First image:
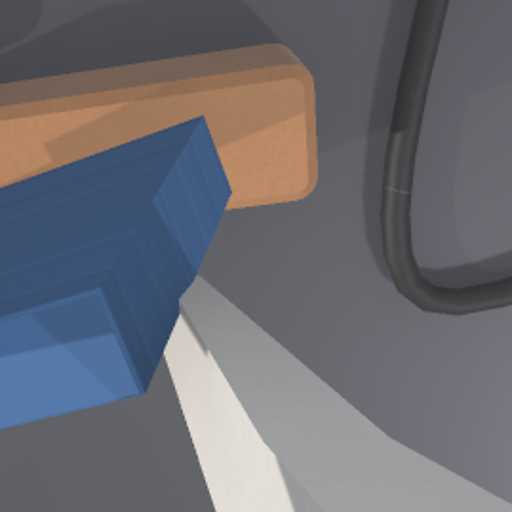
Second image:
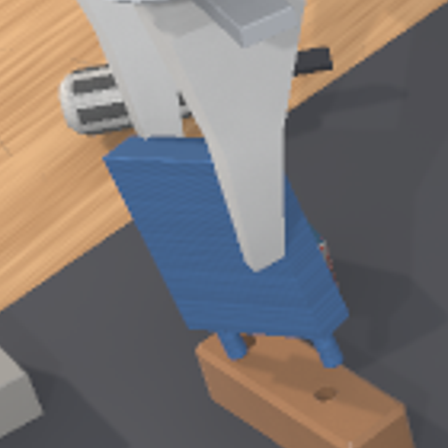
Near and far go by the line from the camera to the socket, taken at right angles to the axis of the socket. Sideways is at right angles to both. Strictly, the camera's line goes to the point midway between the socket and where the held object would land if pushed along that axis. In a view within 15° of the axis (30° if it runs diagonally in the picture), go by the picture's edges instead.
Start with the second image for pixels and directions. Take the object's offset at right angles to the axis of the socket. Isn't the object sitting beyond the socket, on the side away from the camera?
No

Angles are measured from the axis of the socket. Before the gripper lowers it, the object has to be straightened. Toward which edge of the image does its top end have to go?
Right

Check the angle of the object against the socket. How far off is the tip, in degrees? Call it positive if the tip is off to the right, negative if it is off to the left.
+7°

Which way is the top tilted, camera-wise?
Away from the camera.

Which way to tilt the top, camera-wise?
Toward the camera.

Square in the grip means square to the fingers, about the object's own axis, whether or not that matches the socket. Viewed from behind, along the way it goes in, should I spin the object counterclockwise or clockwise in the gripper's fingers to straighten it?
clockwise

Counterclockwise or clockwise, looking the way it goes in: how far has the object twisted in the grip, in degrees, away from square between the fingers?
counterclockwise, 25 degrees

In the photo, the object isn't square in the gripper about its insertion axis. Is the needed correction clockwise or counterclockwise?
Clockwise

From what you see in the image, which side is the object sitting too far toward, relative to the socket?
The right

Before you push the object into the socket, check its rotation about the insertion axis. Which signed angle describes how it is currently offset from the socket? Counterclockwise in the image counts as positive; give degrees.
+15°
